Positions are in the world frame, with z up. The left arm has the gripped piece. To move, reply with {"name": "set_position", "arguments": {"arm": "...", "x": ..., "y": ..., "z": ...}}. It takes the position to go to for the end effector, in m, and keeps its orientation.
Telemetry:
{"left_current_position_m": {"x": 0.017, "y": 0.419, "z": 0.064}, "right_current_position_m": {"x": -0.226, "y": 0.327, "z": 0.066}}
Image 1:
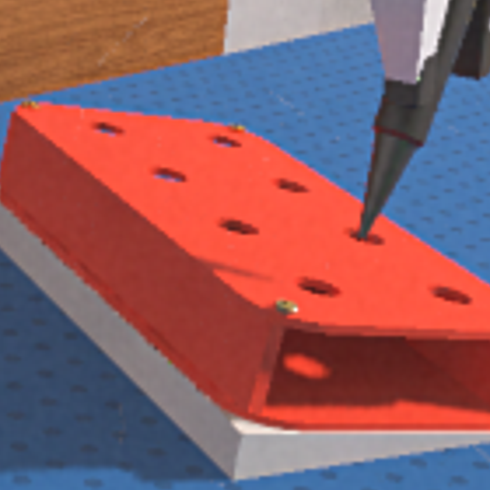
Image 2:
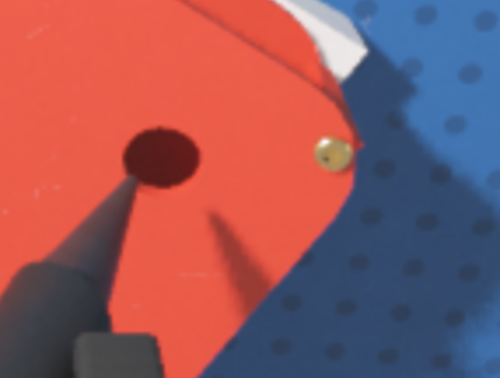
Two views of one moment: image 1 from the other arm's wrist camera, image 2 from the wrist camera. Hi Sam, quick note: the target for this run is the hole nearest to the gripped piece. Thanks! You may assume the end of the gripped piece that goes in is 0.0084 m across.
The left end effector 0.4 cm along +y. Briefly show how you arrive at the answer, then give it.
Now at {"x": 0.017, "y": 0.419, "z": 0.064}
Move by {"x": 0.000, "y": 0.004, "z": 0.000}
x: 0.017 + 0.000 = 0.017
y: 0.419 + 0.004 = 0.423
z: 0.064 + 0.000 = 0.064
=> {"name": "set_position", "arguments": {"arm": "left", "x": 0.017, "y": 0.423, "z": 0.064}}
